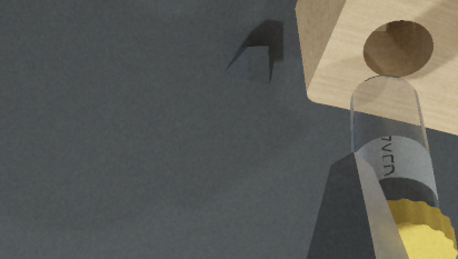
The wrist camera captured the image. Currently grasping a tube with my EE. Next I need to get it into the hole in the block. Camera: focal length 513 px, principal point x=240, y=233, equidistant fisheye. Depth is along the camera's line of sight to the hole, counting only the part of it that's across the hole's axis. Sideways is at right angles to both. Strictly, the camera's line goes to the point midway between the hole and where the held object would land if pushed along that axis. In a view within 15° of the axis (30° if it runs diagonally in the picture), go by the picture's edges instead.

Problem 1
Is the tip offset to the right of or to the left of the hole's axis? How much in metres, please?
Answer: 0.0081 m left
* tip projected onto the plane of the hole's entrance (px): x=375, y=70
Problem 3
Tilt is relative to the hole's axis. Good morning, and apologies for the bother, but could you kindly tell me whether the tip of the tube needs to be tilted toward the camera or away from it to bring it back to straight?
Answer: Toward
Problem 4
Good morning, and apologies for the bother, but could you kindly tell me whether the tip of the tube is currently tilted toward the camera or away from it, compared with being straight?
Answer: Away
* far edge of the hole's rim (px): x=406, y=75
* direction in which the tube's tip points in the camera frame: [0.14, -0.76, 0.64]
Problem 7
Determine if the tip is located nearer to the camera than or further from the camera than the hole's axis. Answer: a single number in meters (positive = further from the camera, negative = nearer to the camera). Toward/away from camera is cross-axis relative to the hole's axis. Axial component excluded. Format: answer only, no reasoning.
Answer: 0.0049
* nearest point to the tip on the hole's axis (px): x=409, y=81
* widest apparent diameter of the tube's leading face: 62 px
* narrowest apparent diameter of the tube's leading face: 51 px
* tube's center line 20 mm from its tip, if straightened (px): x=398, y=157
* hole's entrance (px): x=398, y=50
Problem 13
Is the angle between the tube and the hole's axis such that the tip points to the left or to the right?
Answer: right
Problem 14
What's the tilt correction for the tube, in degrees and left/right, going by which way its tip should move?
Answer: 4° left
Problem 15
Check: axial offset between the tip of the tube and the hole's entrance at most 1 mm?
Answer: no
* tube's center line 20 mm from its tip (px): x=390, y=149
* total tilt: 11 degrees
